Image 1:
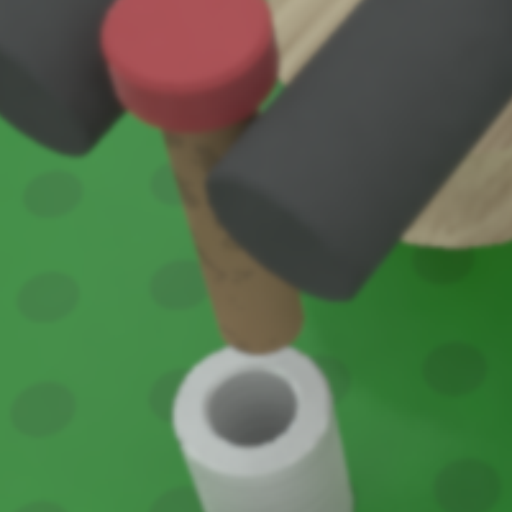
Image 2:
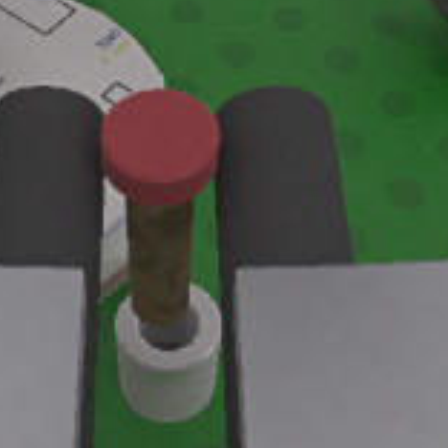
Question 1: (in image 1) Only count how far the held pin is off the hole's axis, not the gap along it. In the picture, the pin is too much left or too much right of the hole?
Too much right
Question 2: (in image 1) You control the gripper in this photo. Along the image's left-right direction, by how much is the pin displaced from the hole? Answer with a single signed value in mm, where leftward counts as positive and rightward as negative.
-3 mm
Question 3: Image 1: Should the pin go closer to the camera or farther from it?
Closer
